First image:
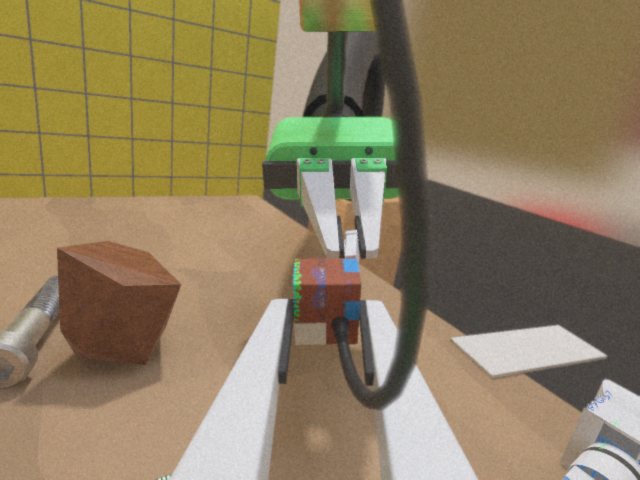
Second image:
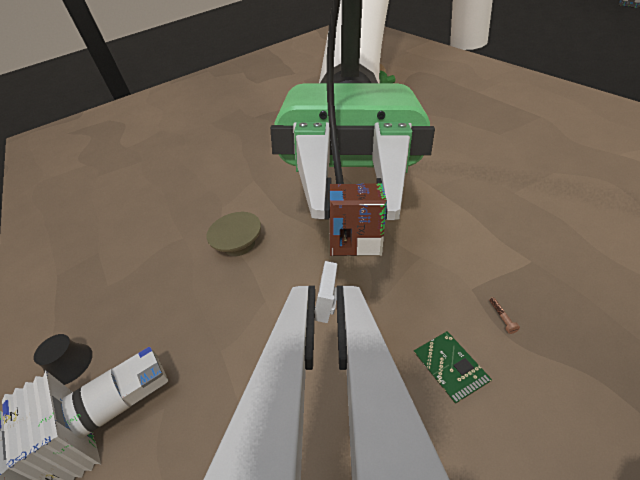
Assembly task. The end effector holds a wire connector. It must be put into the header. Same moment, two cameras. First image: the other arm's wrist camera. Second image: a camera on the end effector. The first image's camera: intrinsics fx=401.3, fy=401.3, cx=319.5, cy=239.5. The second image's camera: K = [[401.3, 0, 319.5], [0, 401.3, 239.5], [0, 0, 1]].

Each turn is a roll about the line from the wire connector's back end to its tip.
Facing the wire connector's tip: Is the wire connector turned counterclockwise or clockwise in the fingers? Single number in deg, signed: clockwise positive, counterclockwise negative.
-10

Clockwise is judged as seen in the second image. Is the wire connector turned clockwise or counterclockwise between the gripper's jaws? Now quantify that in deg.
Clockwise, 10°
